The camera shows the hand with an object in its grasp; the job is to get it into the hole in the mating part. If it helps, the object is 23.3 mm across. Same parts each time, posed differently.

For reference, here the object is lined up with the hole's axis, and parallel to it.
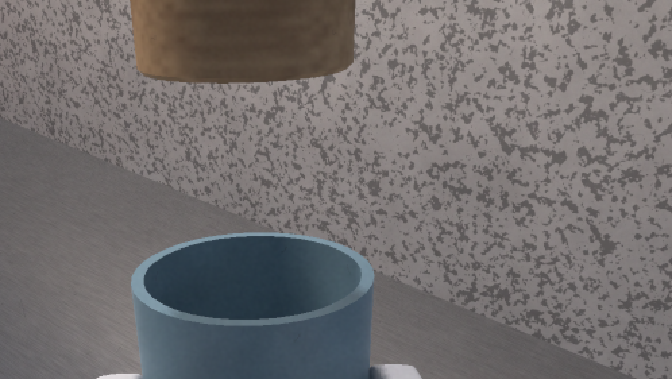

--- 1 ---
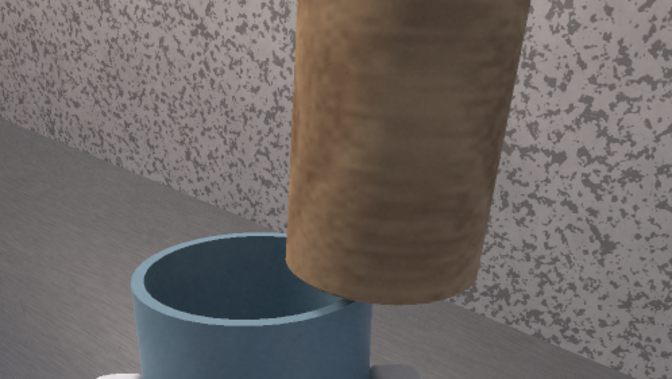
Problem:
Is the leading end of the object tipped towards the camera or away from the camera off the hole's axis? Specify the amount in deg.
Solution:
Away, 1.2°

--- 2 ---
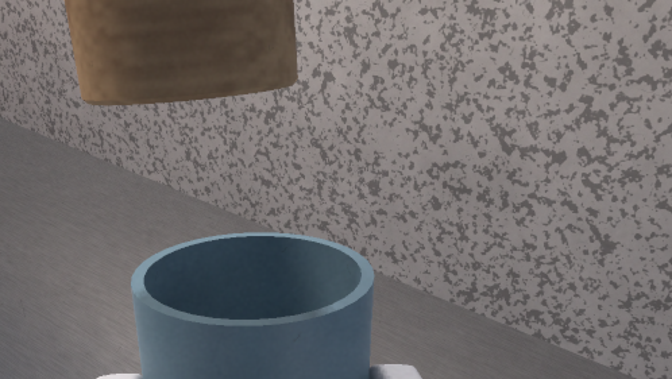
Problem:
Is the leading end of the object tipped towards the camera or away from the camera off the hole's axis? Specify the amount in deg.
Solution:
Towards, 4.6°

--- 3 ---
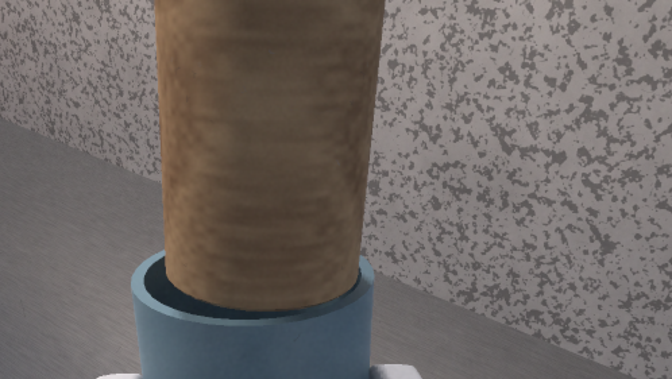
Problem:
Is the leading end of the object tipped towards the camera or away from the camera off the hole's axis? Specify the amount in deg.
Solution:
Away, 0.5°

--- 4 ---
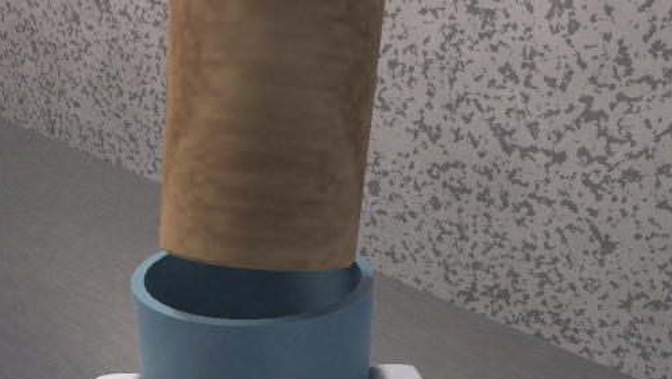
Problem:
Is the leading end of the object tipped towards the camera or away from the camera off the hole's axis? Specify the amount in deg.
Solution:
Towards, 12.7°

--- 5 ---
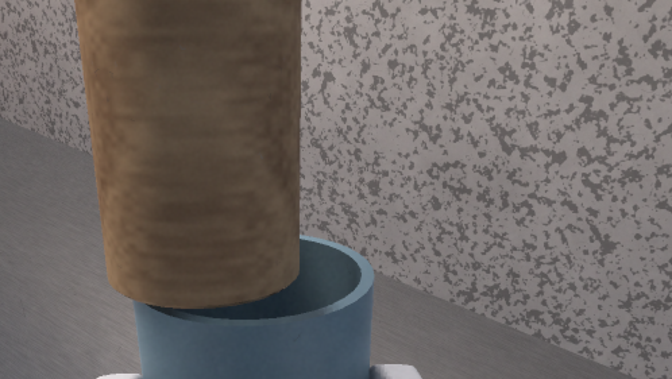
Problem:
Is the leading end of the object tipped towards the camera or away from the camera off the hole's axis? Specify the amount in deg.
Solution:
Towards, 2.3°

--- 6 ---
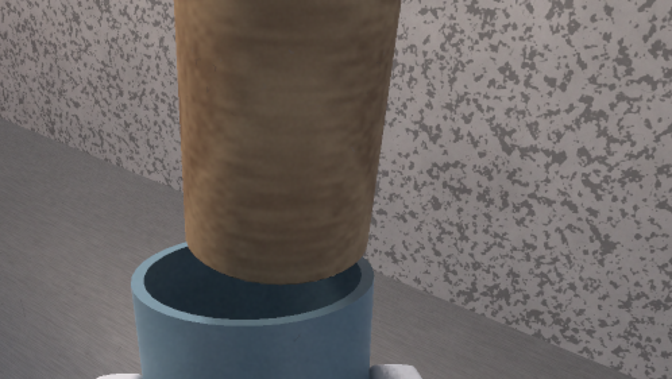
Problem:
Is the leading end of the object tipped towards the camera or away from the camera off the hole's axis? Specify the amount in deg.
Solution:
Away, 10.7°
